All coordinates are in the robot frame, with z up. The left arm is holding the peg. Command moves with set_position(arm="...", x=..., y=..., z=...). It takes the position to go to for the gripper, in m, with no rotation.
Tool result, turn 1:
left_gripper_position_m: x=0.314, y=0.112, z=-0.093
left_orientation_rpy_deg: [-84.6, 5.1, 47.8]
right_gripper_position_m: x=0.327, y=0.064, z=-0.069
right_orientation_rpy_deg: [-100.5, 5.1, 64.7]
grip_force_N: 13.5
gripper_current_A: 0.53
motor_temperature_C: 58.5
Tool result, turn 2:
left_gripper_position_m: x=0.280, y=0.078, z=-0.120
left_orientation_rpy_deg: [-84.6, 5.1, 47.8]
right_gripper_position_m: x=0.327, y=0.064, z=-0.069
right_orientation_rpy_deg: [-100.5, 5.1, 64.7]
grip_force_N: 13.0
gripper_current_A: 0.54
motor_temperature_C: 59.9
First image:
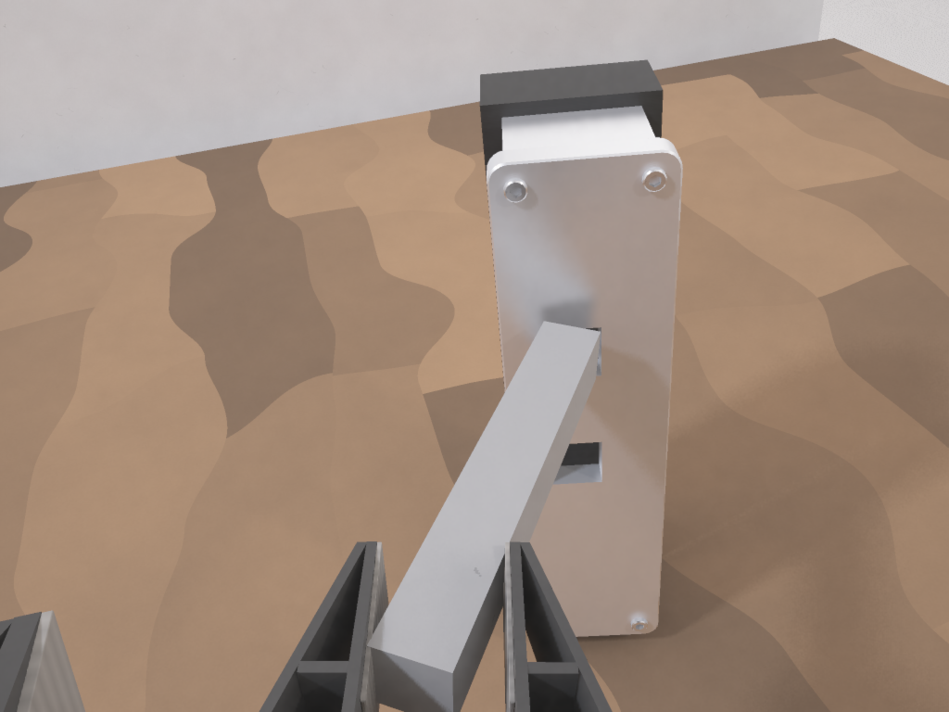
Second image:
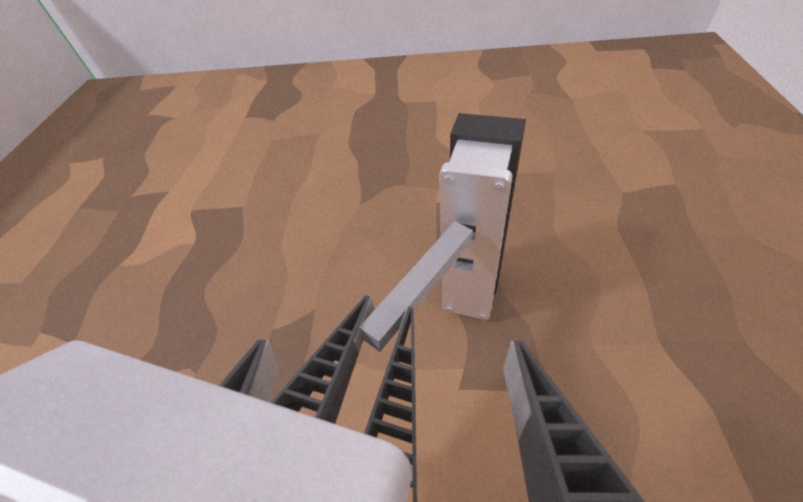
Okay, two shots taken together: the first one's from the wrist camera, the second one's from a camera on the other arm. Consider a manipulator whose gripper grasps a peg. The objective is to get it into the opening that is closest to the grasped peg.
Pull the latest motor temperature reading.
59.9 C
